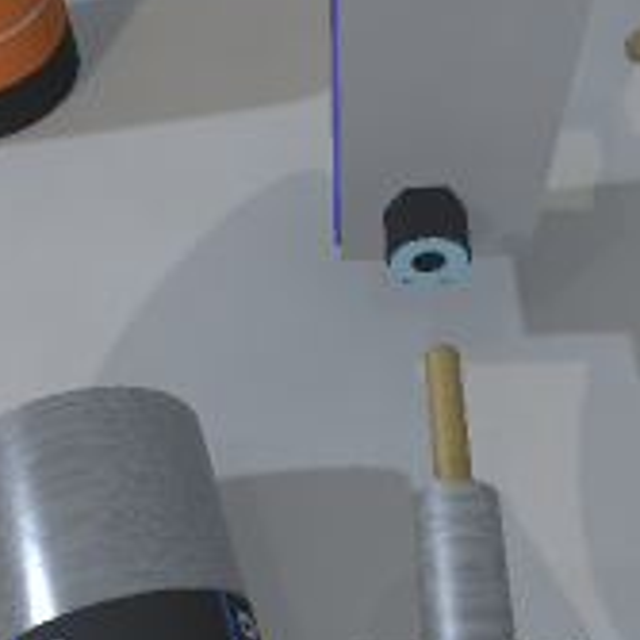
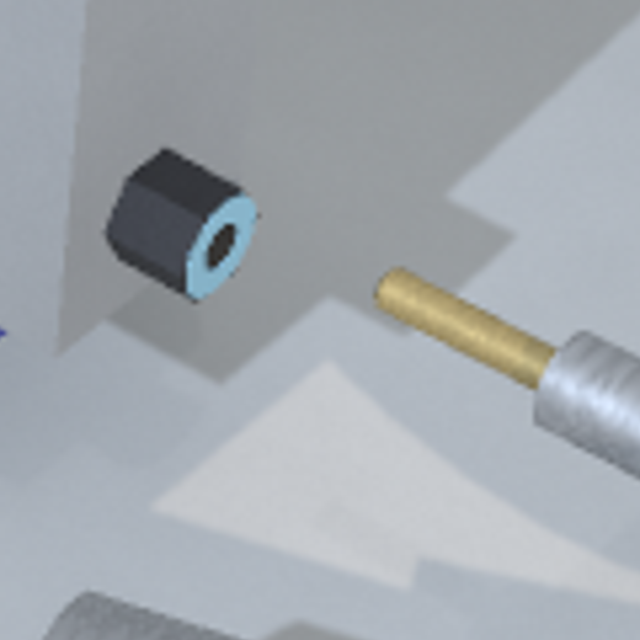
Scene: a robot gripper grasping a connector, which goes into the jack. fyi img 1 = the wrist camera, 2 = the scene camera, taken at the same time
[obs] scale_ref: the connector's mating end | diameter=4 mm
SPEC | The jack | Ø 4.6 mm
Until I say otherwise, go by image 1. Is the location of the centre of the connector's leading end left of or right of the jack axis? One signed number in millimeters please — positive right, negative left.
0.5
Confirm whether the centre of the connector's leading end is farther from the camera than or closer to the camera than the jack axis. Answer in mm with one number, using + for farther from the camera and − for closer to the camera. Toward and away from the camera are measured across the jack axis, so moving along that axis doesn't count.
-5.4
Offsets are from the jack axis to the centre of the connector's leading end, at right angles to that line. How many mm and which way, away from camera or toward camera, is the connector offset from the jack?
5.4 mm toward the camera.
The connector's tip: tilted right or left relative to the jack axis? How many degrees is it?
0°
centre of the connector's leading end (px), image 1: (441, 351)
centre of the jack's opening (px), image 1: (428, 261)
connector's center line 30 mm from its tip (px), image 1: (466, 610)
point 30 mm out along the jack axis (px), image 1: (447, 479)
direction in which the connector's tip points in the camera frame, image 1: [0.00, -0.83, 0.56]
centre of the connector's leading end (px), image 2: (384, 285)
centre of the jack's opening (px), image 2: (220, 246)
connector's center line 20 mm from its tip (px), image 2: (584, 389)
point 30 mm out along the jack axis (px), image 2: (509, 405)
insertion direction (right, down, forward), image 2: [-0.74, -0.44, 0.50]
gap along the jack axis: 16.7 mm
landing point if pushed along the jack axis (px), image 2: (224, 198)
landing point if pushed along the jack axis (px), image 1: (431, 235)
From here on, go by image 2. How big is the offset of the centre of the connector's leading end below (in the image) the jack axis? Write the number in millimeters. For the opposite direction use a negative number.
-3.8
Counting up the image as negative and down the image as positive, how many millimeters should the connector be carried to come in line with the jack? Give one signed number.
+3.8 mm
